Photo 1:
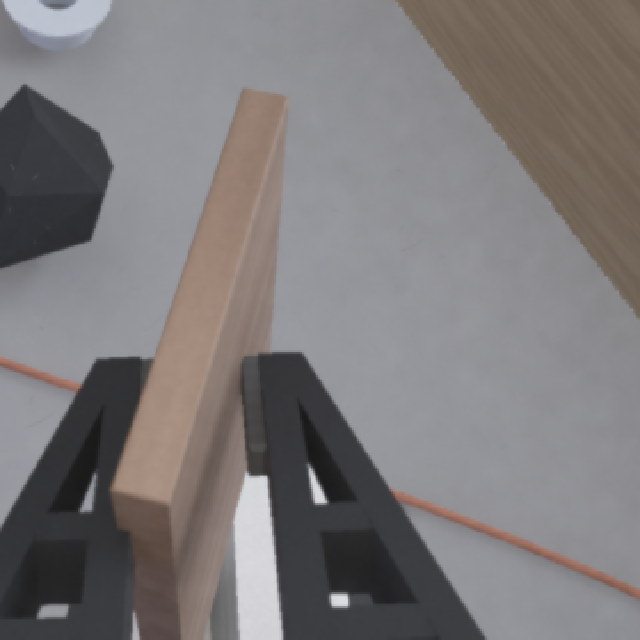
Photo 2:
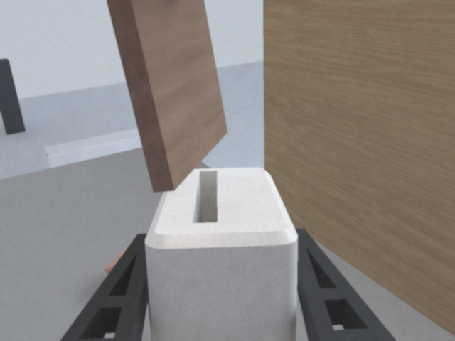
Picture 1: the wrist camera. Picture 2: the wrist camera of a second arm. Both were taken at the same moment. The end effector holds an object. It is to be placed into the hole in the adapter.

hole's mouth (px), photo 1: x=217, y=544
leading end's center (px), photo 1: x=213, y=531
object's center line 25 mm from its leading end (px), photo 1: x=212, y=455
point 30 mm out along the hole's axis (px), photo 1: x=252, y=445
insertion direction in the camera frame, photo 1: [-0.16, 0.64, 0.75]
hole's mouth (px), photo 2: x=206, y=192
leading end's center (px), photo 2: x=197, y=157
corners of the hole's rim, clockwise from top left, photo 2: x=199, y=171, x=217, y=170, x=217, y=222, x=192, y=223
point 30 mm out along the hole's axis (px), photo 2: x=202, y=76
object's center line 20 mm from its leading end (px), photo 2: x=180, y=78
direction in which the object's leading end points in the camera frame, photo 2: [0.17, 0.93, 0.31]
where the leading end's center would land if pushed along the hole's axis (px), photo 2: x=198, y=195
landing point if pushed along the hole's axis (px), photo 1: x=203, y=560

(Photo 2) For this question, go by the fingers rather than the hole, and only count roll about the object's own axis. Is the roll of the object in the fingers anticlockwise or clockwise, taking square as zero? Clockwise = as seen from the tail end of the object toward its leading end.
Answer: clockwise

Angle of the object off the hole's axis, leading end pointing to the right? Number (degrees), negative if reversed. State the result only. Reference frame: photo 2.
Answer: 9

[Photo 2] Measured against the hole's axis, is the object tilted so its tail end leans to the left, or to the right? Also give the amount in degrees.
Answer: 9° left

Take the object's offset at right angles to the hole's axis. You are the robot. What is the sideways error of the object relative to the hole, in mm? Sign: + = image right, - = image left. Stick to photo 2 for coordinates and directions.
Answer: -2.2 mm

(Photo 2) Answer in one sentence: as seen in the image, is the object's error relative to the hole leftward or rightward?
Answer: Its error is leftward.

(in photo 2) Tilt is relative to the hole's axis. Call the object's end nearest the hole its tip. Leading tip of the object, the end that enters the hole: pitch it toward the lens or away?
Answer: Toward the lens

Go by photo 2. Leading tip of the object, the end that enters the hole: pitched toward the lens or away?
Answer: Away

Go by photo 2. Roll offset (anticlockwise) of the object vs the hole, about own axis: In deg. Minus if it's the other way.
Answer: -16

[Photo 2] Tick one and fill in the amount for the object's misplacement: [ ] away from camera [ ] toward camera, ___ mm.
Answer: Toward camera, 2.4 mm

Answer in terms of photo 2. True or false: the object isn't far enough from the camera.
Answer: True
